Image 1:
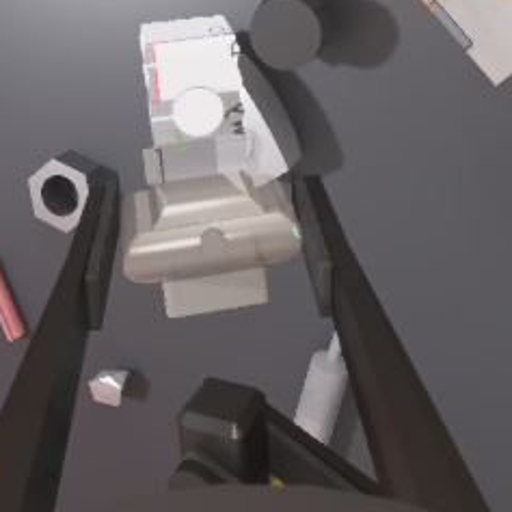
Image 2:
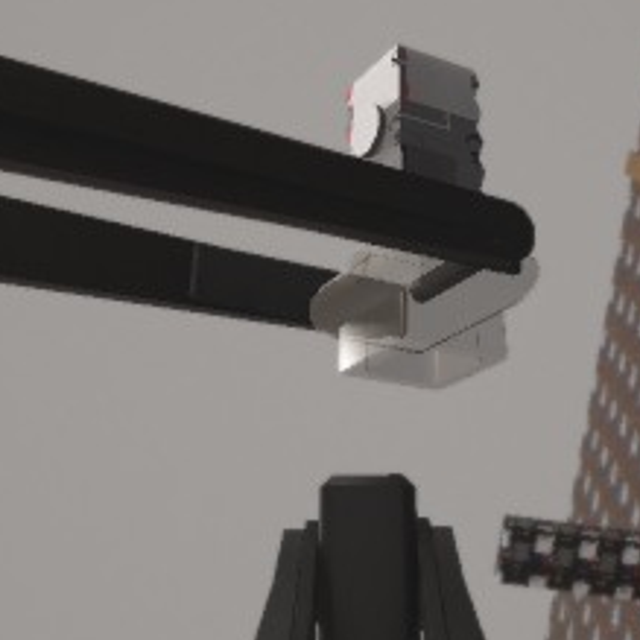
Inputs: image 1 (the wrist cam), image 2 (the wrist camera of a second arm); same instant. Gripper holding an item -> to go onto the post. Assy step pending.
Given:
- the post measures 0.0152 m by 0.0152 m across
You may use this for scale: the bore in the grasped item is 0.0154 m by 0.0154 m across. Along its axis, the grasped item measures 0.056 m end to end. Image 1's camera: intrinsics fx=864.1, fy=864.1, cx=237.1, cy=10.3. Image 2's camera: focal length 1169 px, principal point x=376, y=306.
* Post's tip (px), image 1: x=221, y=399
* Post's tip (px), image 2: x=367, y=481
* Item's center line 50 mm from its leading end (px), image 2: x=411, y=107
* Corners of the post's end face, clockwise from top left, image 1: x=208, y=376, x=256, y=387, x=235, y=423, x=185, y=410
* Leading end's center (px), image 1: x=213, y=283
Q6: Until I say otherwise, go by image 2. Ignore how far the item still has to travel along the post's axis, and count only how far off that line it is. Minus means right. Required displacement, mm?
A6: 9.5 mm
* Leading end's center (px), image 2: x=422, y=366
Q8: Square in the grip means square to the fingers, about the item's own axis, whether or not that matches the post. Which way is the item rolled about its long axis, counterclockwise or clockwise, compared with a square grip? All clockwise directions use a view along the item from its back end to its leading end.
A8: Counterclockwise
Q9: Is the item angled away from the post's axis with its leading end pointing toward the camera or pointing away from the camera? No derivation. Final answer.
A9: Toward
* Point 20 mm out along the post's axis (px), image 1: x=215, y=313
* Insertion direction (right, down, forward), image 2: [0.02, 0.95, -0.33]
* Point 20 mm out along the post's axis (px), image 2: x=365, y=360
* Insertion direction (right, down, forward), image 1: [0.05, 0.97, 0.25]
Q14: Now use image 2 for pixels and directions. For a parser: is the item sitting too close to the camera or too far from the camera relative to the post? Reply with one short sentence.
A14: It is too far from the camera.
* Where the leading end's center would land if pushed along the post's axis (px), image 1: x=218, y=365
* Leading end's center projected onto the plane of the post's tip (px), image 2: x=426, y=485
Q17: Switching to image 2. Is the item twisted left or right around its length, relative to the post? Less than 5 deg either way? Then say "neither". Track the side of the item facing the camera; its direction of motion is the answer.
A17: Right
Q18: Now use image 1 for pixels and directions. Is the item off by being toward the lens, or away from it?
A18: Away from the lens, 10.8 mm.
